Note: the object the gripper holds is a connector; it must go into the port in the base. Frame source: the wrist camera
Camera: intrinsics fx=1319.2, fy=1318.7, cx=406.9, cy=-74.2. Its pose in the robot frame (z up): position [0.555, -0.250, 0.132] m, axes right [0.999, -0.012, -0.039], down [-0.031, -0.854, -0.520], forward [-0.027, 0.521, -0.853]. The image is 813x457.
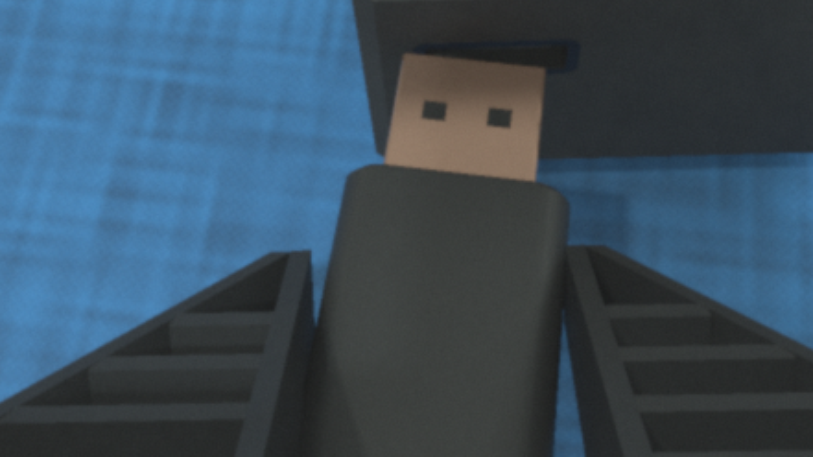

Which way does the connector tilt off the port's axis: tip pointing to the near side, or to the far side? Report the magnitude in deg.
12 degrees to the far side

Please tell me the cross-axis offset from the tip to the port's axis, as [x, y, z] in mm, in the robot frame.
[2.0, 0.0, -1.8]

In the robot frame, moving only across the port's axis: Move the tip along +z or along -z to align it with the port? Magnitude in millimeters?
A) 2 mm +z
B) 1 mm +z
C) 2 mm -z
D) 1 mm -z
C

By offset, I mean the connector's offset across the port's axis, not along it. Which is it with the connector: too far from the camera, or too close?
Too close to the camera, 2 mm.

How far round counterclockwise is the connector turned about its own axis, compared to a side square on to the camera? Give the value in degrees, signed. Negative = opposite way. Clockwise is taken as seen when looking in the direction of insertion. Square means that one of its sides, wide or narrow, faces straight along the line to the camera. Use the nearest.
3

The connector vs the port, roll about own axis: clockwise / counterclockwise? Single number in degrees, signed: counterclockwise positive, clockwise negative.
-1

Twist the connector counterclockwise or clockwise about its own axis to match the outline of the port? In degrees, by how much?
1 degree counterclockwise

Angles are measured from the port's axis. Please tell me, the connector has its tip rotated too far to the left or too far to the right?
Too far to the right.

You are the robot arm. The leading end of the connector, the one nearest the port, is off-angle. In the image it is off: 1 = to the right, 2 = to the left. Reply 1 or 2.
1

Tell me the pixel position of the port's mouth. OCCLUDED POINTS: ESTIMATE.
x=496, y=58

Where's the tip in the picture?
x=473, y=74

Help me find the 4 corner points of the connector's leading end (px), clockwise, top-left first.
x=403, y=51, x=546, y=66, x=543, y=98, x=404, y=82

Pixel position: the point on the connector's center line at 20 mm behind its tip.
x=444, y=288

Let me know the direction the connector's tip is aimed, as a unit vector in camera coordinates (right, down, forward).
[0.14, -0.72, 0.67]

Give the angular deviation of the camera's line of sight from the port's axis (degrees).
64

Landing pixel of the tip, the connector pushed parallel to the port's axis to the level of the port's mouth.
x=472, y=50

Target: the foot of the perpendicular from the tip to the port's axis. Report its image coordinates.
x=497, y=83

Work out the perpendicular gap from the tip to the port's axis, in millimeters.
3
